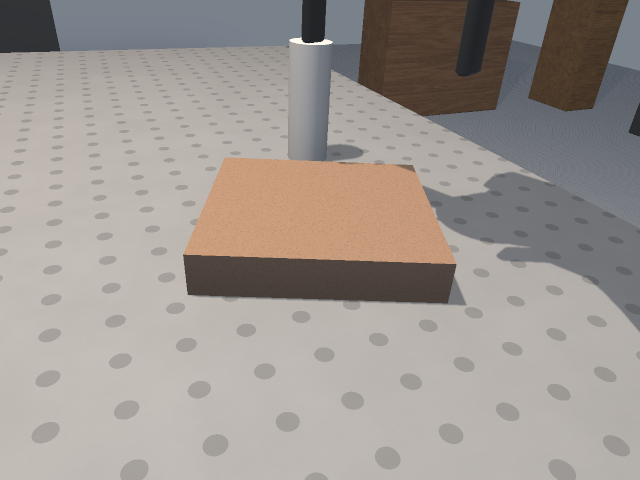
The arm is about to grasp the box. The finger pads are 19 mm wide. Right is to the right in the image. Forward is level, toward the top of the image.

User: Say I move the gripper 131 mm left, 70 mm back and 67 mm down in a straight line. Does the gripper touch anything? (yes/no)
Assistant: no
